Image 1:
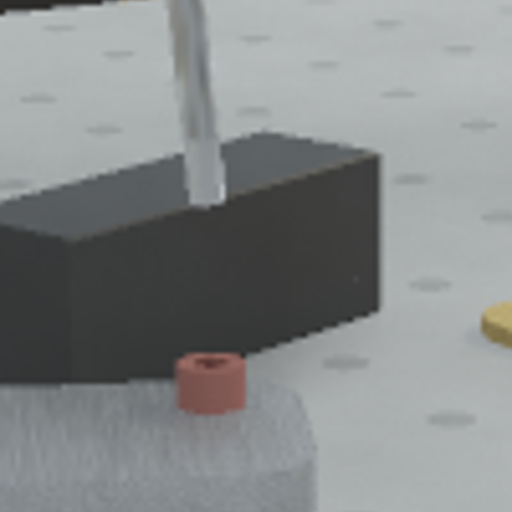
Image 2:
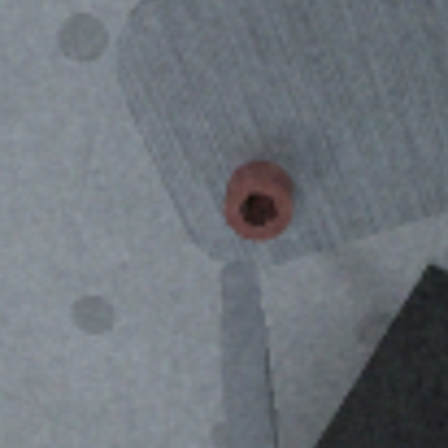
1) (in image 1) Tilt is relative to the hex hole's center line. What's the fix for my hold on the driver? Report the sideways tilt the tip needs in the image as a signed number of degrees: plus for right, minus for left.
-5.0°
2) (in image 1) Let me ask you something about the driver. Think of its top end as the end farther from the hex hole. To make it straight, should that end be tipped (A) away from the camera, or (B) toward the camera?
B
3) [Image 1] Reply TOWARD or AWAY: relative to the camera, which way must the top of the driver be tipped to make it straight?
TOWARD
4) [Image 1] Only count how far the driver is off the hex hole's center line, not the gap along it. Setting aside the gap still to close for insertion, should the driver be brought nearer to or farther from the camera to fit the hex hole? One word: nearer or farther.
farther
